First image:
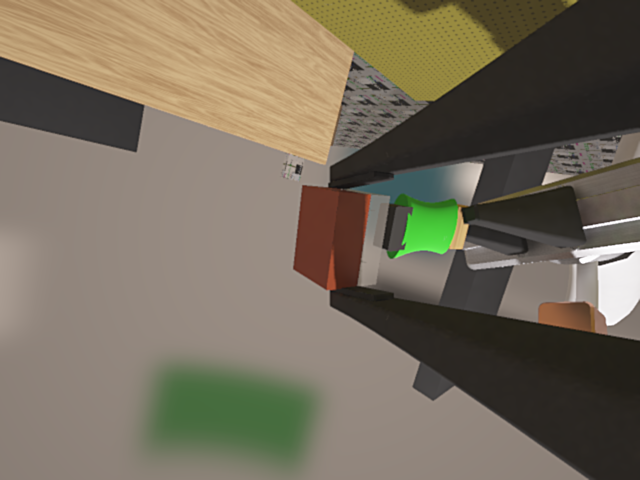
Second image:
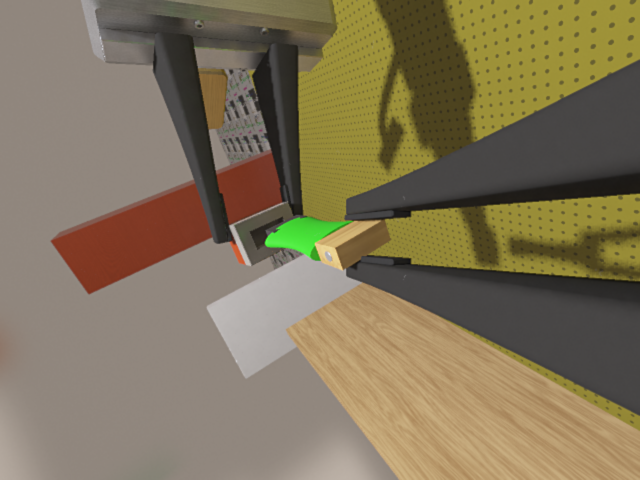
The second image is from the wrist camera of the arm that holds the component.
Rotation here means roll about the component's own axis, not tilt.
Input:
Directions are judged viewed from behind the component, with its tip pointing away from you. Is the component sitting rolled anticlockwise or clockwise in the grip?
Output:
anticlockwise
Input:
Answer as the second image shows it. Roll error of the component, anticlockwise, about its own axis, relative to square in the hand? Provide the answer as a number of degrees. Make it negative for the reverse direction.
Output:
+25.8
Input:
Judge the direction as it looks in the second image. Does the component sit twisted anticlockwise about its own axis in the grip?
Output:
yes
